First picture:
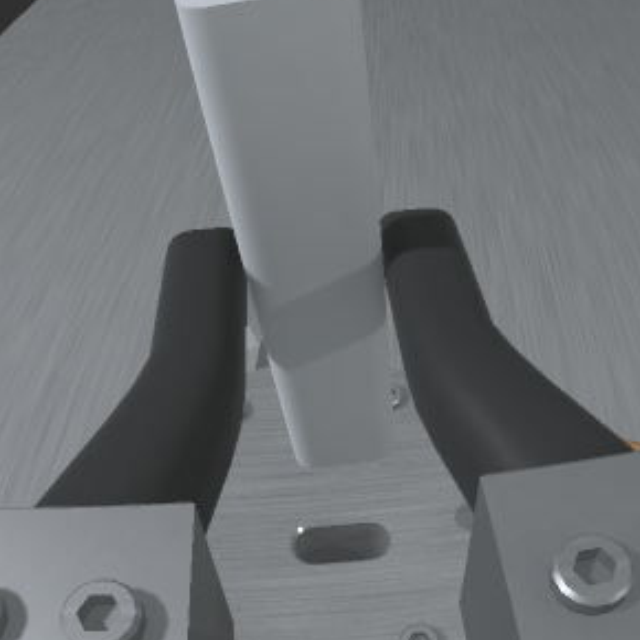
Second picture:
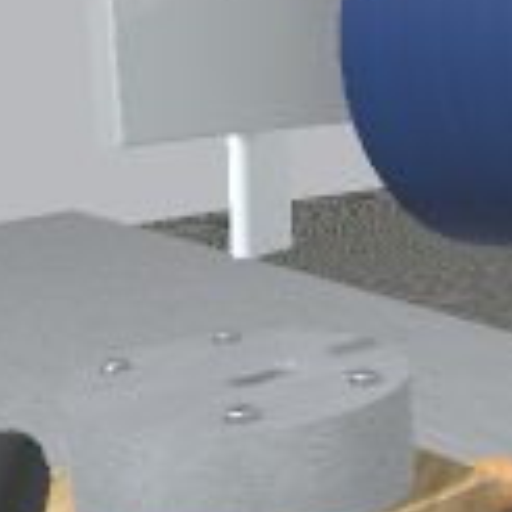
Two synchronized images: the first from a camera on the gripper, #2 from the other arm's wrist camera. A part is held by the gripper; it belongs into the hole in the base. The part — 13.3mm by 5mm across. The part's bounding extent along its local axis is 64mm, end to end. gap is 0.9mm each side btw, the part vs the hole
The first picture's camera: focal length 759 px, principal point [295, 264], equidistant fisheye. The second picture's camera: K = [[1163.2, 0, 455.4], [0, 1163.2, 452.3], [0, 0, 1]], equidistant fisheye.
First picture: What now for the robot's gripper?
Tilt the part's upper end 2° to the right and 6° away from the viewer, pivoting on its lower end. Move the part 1.7 mm to the left. Then slide it straight in.
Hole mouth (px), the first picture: [342, 541]
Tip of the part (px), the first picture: [345, 448]
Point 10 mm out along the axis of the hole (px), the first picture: [338, 508]
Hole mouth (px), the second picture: [264, 374]
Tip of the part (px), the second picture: [262, 250]
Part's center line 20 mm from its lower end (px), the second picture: [259, 148]
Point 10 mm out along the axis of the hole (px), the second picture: [260, 325]
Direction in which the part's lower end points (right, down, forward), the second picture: [-0.02, 0.89, 0.45]
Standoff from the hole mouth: 24.7 mm
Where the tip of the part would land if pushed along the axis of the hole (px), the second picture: [271, 372]
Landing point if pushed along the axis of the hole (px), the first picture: [353, 540]
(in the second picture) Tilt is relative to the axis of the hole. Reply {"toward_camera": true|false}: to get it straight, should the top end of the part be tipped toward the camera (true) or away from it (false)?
{"toward_camera": false}
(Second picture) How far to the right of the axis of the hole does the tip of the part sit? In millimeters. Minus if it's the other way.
1.4
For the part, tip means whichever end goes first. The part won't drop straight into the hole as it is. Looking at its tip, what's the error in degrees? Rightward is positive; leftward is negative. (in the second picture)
-2°
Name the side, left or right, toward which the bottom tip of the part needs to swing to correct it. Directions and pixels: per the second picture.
right
